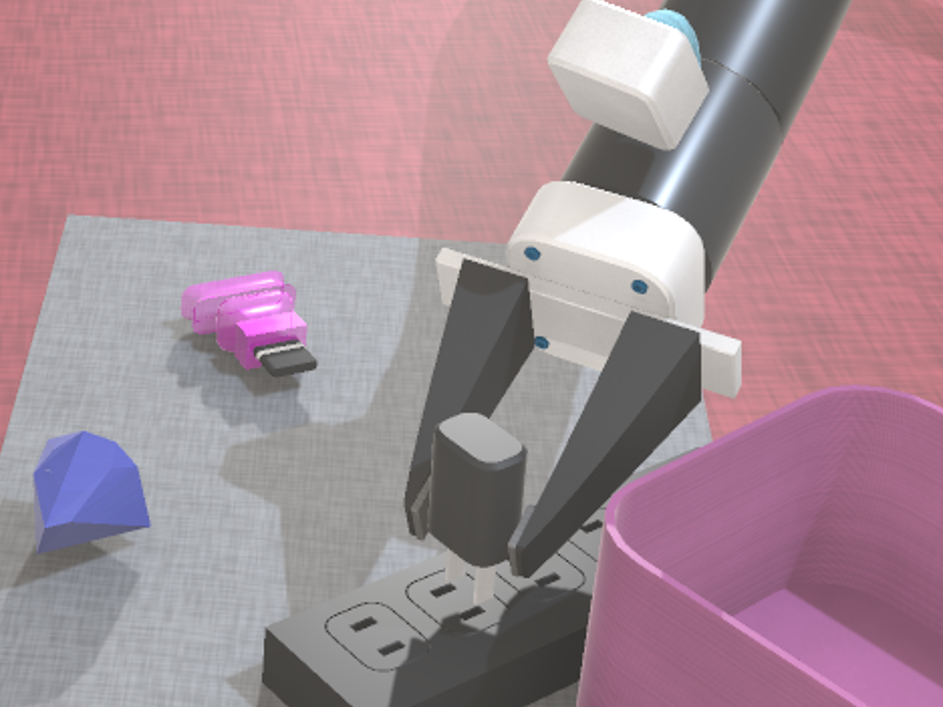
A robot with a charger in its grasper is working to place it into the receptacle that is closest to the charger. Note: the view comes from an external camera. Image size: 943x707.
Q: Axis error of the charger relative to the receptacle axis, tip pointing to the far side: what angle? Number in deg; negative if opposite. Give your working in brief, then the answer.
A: If it were straight, the charger would be seen about 53° from end-on
It's seen about 52° from end-on
Its top leans 53 - 52 = 1° to the near side, so its tip points to the far side
Final answer: 1
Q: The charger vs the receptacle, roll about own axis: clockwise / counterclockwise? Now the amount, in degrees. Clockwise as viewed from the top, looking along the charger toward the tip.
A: clockwise, 1°
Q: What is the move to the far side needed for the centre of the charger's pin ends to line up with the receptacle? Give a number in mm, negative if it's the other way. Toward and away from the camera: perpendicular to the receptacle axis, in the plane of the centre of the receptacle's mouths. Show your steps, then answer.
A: Tip at x=468, y=589, receptacle at x=457, y=601
Gap along the axis ≈ 5.4 mm
Pushed straight in, it lands at x=467, y=603
Its miss has a component of 0.9 px to the near side
Scale that way ≈ 2.1 px/mm
Offset = 0.9 / 2.1 = 0.4 mm
Final answer: 0.4
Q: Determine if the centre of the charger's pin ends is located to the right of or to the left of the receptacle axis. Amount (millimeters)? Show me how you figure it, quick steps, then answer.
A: Tip at x=468, y=589, receptacle at x=457, y=601
Gap along the axis ≈ 5.4 mm
Pushed straight in, it lands at x=467, y=603
Its miss has a component of 10.2 px right
Scale that way ≈ 3.45 px/mm
Offset = 10.2 / 3.45 = 3.0 mm
Final answer: right, 3.0 mm
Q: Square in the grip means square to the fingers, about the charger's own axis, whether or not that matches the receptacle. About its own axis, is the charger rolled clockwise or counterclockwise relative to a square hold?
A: clockwise
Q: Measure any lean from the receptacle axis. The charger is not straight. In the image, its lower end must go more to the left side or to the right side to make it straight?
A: left
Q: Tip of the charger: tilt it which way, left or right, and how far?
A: 2° to the left
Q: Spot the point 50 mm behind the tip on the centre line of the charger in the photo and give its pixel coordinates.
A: x=479, y=448
